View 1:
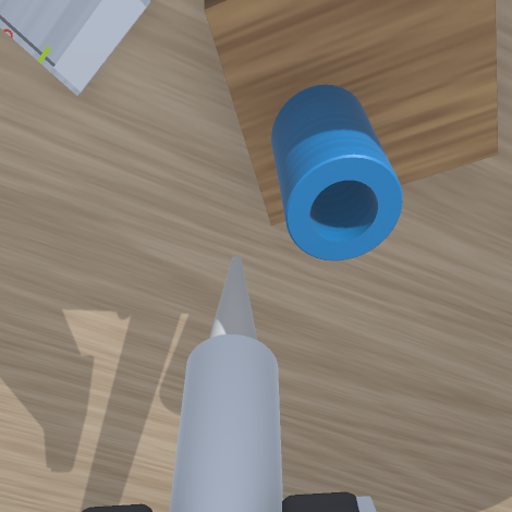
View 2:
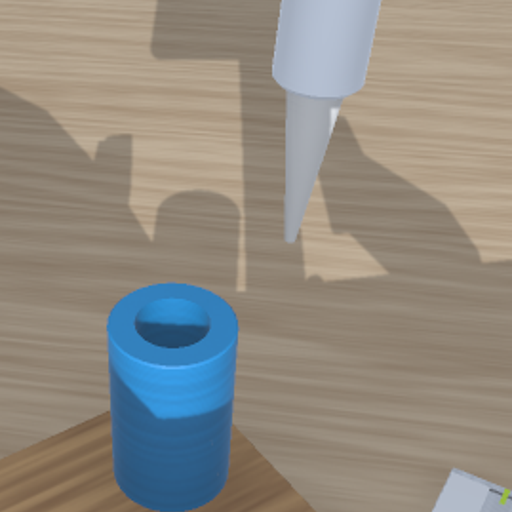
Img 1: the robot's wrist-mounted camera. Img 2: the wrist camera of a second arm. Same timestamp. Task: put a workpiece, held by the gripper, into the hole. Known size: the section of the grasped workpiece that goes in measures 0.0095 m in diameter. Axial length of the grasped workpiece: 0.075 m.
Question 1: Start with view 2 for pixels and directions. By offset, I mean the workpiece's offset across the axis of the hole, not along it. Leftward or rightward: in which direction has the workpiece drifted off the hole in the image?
Rightward

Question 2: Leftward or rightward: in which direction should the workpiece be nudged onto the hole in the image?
Leftward

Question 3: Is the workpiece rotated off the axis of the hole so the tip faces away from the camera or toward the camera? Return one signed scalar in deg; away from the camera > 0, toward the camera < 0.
-1

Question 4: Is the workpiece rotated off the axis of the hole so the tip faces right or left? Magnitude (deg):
left, 3°

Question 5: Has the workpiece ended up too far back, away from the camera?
Yes

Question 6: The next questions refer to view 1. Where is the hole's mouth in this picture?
(343, 212)

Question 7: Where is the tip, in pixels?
(236, 260)

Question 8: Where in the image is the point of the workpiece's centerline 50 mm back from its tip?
(228, 463)

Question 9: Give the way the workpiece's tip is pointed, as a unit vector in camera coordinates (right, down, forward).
[0.07, -0.71, 0.70]

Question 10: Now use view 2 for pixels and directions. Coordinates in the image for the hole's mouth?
(172, 322)

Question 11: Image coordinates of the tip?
(289, 239)

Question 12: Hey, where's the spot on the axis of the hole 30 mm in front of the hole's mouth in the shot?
(174, 179)

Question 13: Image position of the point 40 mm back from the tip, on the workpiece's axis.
(327, 22)

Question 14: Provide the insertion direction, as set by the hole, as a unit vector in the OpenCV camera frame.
[0.02, 0.77, 0.63]

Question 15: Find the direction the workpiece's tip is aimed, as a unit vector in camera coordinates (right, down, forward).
[-0.03, 0.78, 0.62]

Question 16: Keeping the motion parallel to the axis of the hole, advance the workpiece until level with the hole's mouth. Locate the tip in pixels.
(284, 292)

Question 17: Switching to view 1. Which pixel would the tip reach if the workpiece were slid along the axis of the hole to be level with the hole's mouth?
(234, 228)

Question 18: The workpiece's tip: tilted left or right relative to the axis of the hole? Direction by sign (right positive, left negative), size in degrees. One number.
3

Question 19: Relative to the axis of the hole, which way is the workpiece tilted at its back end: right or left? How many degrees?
left, 3°
